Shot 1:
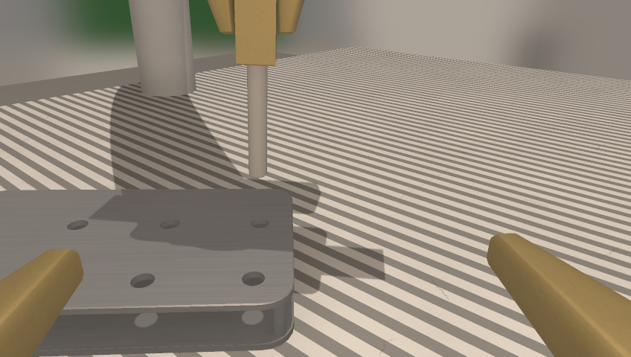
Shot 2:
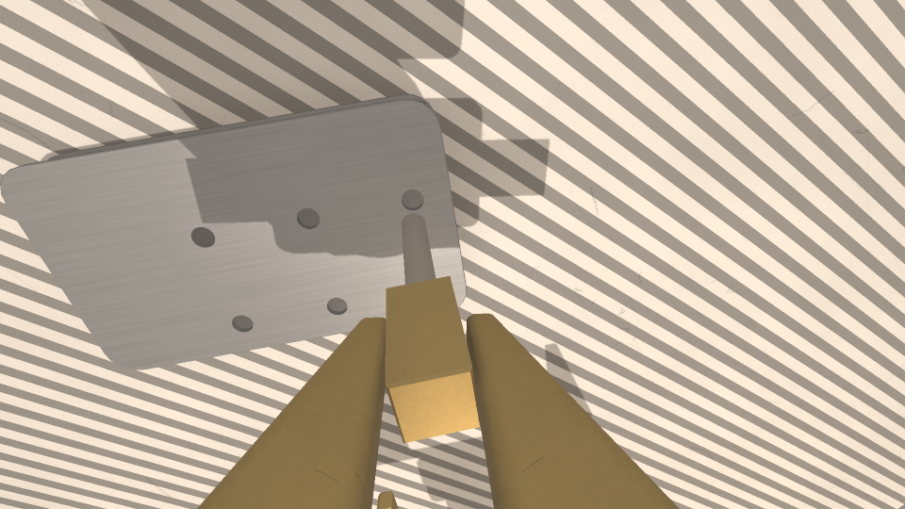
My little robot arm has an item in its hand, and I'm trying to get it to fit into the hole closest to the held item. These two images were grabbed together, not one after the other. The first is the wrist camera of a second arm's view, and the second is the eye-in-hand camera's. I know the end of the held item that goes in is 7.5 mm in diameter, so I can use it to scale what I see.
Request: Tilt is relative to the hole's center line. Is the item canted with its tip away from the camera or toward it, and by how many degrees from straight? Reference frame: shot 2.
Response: Tip toward the camera, 2°

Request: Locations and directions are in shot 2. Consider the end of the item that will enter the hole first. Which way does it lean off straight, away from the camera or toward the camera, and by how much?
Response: Toward the camera, 2°

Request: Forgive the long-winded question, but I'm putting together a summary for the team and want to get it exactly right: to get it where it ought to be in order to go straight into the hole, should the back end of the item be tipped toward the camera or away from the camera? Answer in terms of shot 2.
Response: Toward

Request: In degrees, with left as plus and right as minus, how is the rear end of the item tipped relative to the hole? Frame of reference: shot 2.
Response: -2°

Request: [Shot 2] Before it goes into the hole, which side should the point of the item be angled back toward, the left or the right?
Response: It should be angled back toward the right.

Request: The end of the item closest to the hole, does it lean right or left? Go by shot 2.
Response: It leans left.
